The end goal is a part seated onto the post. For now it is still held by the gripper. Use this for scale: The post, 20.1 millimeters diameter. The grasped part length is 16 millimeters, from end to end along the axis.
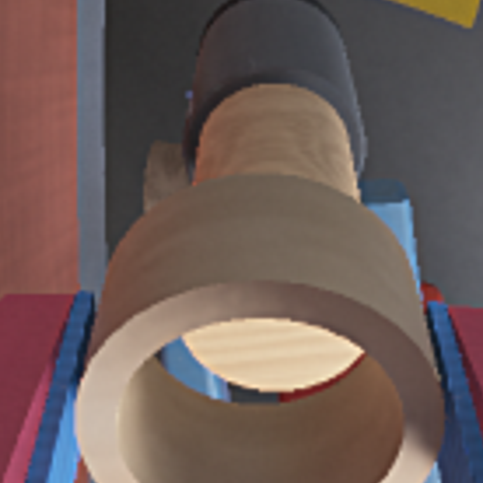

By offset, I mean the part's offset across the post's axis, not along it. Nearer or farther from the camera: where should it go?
farther

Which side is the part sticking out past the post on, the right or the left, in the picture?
left

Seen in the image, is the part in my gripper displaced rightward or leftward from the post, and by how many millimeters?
Leftward, 2 mm
